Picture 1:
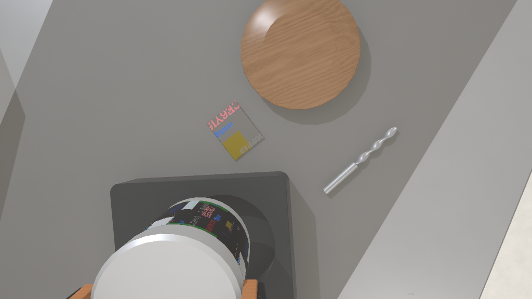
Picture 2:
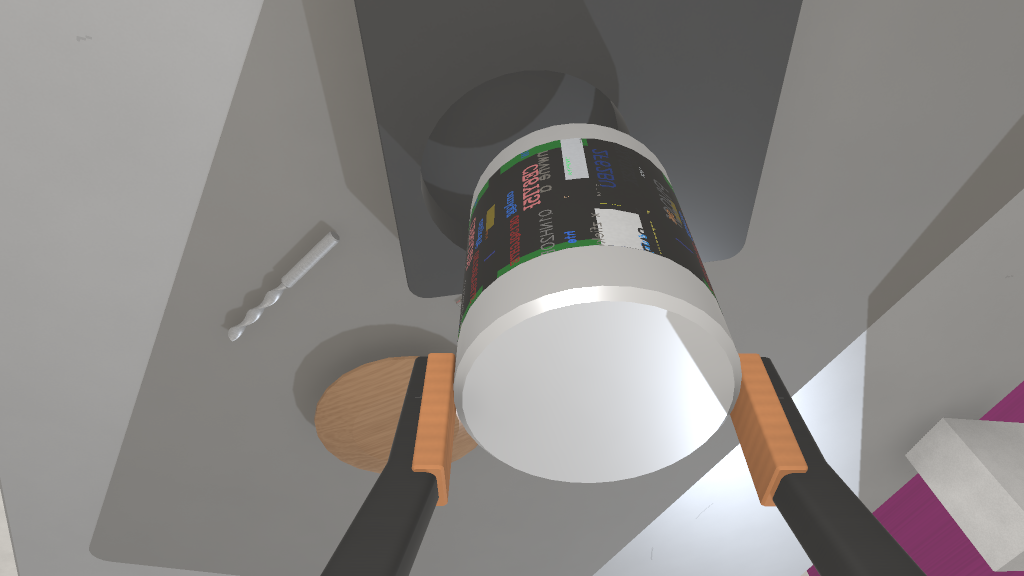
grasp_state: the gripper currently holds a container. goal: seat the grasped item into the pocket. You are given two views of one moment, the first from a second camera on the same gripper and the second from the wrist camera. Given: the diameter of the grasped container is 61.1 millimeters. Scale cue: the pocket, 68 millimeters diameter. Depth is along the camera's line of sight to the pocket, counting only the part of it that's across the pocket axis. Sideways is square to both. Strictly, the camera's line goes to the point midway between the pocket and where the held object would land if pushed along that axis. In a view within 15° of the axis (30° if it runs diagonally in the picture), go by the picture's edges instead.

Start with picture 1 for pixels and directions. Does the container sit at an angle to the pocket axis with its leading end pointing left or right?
Left
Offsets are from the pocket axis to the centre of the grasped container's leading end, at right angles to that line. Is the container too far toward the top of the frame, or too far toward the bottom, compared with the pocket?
Too far toward the top
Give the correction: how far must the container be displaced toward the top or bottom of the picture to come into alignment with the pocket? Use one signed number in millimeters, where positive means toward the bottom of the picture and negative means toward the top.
+5 mm
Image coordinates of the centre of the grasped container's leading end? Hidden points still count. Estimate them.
(201, 245)
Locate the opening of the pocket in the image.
(224, 245)
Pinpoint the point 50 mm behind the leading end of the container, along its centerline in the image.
(180, 282)
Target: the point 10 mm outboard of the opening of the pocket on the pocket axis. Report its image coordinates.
(220, 250)
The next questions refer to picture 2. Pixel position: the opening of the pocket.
(528, 176)
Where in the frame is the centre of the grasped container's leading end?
(571, 214)
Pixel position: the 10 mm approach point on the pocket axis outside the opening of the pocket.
(534, 192)
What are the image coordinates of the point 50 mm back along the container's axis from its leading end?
(586, 325)
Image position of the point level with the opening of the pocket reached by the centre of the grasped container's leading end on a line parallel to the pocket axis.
(560, 188)
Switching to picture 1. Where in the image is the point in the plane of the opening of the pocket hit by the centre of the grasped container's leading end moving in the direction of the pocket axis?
(209, 237)
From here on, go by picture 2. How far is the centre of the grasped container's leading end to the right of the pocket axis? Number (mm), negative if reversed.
+8
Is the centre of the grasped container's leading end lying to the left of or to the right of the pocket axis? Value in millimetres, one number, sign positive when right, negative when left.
+8
